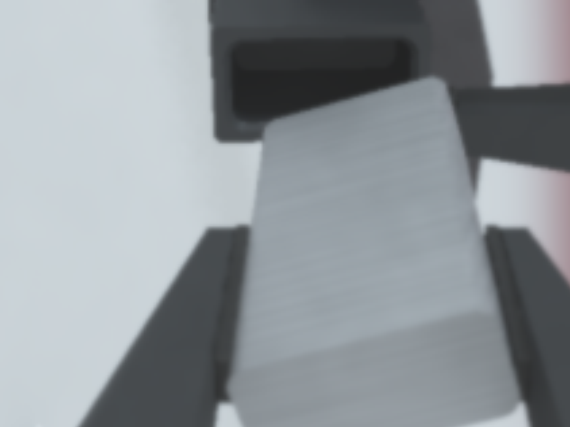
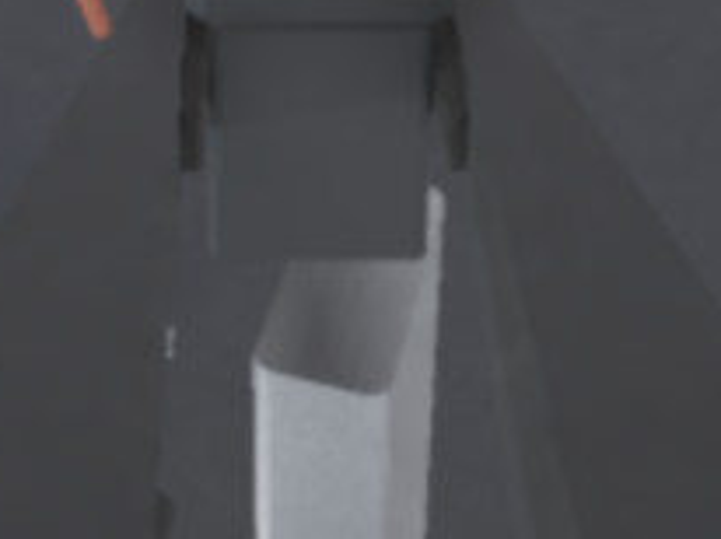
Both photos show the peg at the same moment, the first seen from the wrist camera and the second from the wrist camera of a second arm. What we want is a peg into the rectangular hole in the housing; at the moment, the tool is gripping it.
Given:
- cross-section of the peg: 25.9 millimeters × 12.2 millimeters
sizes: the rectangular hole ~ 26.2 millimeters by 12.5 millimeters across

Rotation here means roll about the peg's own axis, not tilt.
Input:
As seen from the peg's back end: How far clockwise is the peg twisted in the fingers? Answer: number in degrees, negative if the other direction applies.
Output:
-17

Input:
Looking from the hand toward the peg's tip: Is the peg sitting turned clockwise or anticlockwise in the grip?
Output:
anticlockwise

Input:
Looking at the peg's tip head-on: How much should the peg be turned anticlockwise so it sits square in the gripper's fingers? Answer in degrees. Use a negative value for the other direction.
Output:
17
